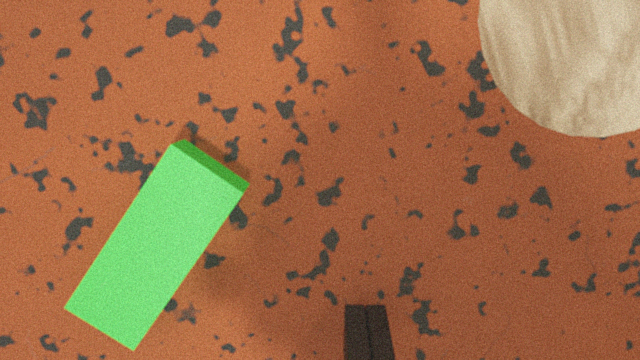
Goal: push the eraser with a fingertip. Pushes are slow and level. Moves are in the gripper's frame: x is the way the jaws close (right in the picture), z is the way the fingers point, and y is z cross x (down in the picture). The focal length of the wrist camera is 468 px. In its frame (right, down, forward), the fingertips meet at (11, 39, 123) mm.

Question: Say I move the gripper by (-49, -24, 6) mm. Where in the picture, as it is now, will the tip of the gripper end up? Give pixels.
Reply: (171, 237)

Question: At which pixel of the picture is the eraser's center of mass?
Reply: (159, 244)

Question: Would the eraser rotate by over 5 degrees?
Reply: Yes.
